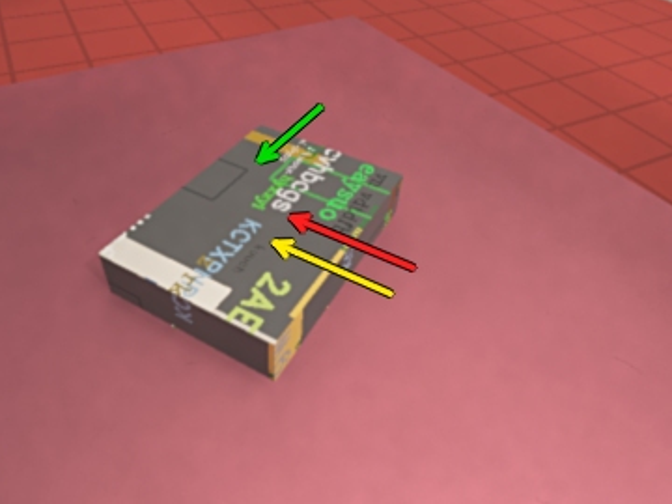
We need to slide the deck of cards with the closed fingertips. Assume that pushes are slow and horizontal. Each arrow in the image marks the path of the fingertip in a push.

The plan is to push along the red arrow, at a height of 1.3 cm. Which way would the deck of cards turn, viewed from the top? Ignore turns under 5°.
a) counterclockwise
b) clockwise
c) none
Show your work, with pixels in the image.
The push goes from (412, 267) to (292, 217).
In the image, it goes mostly left.
The center of mass is at (266, 229). Projected to the push's height, it's at (266, 220).
The push's line passes above the center of mass.
Pushing left, above the center of mass, turns it counterclockwise.
Answer: a
